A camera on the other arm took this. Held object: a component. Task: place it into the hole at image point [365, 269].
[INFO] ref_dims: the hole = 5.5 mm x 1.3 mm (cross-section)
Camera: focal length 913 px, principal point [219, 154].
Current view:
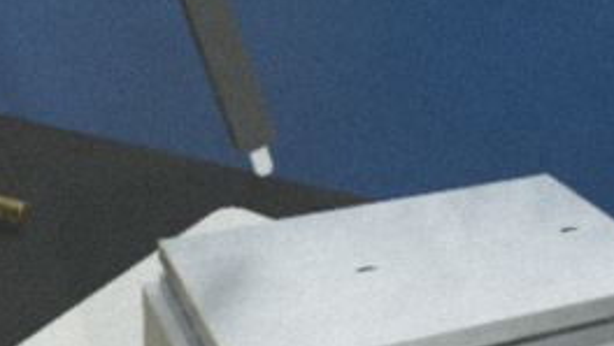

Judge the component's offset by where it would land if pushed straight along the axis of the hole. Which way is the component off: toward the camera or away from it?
Away from the camera, 20 mm.
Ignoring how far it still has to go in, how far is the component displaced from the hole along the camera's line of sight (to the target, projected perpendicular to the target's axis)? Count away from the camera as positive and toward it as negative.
+20 mm
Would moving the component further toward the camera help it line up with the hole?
Yes
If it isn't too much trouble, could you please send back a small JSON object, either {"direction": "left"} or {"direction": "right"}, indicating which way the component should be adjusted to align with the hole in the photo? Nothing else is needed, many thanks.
{"direction": "right"}
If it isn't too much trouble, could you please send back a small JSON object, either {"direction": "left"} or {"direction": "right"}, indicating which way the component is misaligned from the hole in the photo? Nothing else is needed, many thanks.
{"direction": "left"}
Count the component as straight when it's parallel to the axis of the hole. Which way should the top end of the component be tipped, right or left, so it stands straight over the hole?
It should be tipped right.
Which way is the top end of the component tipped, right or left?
It's tipped left.
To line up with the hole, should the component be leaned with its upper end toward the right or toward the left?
Its upper end should be leaned toward the right.
